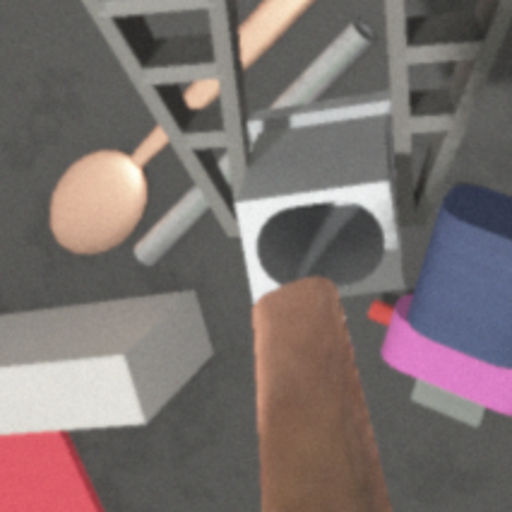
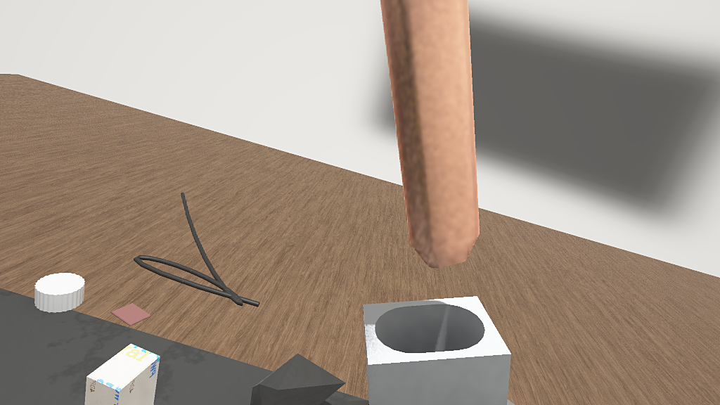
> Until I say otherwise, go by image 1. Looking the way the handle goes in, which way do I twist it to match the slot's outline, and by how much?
Clockwise, 9°

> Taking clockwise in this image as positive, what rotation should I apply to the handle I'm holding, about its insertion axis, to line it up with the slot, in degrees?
+9°

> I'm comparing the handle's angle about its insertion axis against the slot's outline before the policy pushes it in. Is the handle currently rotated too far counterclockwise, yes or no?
Yes.

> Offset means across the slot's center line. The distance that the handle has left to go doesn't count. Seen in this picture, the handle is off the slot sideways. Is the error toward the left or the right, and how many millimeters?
Toward the left, 2 mm

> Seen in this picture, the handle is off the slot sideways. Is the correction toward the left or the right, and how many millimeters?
Toward the right, 2 mm

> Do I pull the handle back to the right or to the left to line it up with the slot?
right

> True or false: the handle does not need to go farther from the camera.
True

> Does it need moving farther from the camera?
No.

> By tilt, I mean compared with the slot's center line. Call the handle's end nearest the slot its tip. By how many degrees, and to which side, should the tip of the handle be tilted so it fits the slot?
5° to the right

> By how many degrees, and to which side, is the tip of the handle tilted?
5° to the left

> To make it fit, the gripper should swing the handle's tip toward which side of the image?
Right

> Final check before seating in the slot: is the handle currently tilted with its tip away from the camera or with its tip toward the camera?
It is tilted with its tip 4° away from the camera.

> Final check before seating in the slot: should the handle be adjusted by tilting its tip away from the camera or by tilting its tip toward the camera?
It should be adjusted by tilting its tip 4° toward the camera.
